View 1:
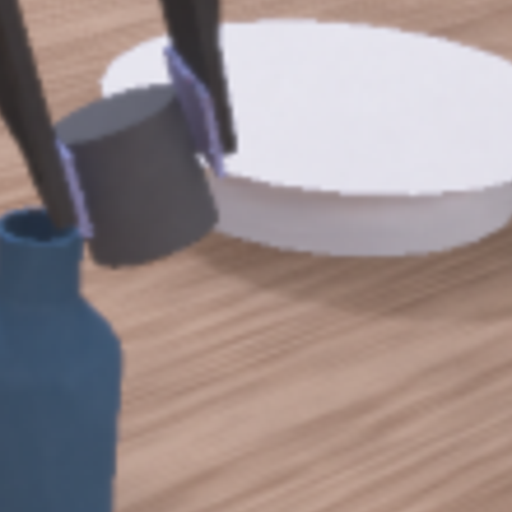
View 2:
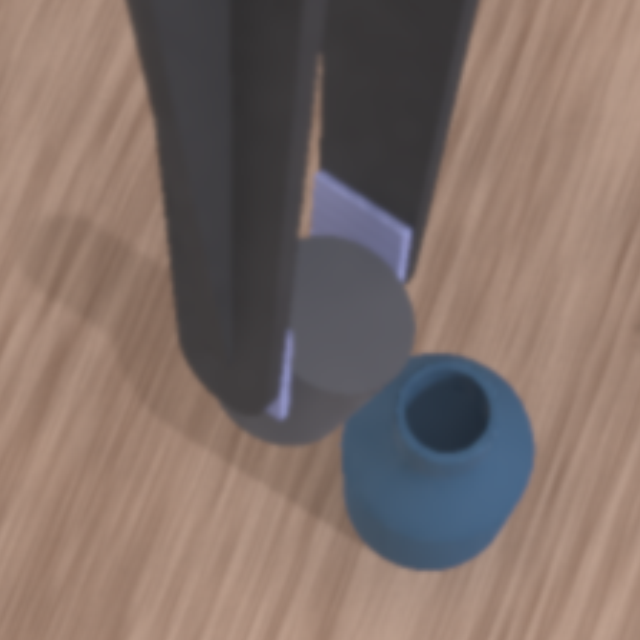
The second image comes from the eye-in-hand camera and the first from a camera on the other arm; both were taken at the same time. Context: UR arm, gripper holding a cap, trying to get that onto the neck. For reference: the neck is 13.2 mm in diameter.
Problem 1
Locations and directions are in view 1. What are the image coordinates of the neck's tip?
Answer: [38, 225]

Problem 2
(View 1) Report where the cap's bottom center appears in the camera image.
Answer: [155, 238]

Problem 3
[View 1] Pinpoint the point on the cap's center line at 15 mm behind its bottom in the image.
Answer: [119, 139]

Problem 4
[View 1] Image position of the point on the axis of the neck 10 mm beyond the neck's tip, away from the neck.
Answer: [41, 161]

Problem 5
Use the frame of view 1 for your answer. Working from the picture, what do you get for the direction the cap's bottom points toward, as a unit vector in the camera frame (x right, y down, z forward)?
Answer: [0.35, 0.86, 0.38]

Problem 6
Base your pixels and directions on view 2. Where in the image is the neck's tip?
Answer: [447, 411]

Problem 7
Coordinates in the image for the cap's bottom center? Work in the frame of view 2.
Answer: [281, 374]

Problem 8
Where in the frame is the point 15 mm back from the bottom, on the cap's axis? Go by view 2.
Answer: [325, 326]

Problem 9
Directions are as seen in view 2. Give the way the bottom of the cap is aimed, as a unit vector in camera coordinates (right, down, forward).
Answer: [-0.41, 0.24, 0.88]

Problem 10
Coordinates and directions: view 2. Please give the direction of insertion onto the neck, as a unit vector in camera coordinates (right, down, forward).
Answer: [-0.04, 0.14, 0.99]

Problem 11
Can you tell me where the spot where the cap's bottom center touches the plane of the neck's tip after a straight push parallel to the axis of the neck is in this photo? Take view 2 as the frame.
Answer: [283, 384]

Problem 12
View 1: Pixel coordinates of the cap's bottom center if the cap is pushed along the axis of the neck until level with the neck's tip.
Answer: [153, 268]

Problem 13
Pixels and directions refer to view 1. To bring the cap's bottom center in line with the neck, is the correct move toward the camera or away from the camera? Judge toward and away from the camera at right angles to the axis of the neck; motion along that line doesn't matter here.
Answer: away

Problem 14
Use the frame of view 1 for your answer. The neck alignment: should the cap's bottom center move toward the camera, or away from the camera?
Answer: away

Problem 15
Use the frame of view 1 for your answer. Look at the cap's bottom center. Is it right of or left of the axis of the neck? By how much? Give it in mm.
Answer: right, 17 mm

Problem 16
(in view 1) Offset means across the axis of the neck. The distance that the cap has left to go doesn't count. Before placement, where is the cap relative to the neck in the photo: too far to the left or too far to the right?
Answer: It's too far to the right.

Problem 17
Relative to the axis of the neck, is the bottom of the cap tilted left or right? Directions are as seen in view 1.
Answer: right

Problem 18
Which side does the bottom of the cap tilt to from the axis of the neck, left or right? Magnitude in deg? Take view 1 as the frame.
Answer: right, 23°

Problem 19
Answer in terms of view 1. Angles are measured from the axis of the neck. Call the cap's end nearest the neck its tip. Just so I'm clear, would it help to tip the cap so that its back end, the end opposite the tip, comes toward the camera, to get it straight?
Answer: Yes

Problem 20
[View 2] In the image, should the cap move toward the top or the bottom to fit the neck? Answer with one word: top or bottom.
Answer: bottom

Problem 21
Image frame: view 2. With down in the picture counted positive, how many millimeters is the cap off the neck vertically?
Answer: -3 mm
